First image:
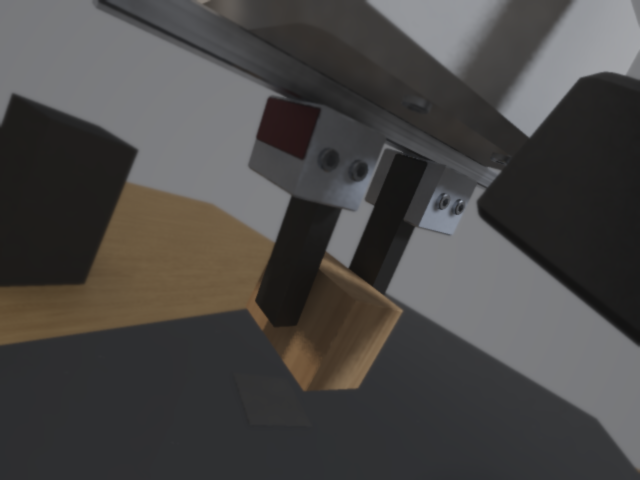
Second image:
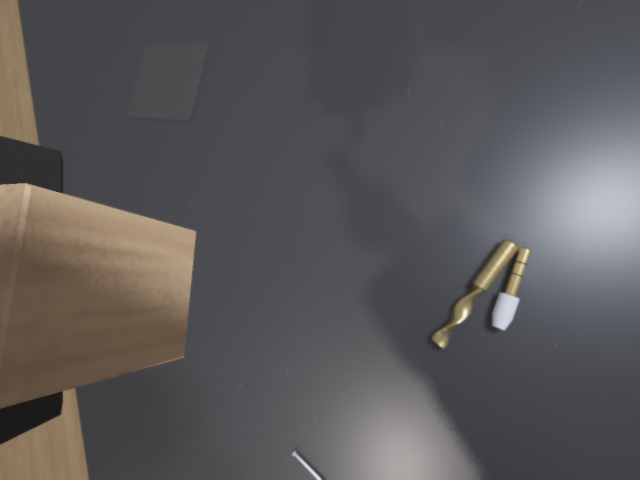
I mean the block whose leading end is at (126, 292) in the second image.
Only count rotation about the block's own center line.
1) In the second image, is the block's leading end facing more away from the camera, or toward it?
toward
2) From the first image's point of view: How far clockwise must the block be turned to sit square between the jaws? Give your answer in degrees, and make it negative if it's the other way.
-9
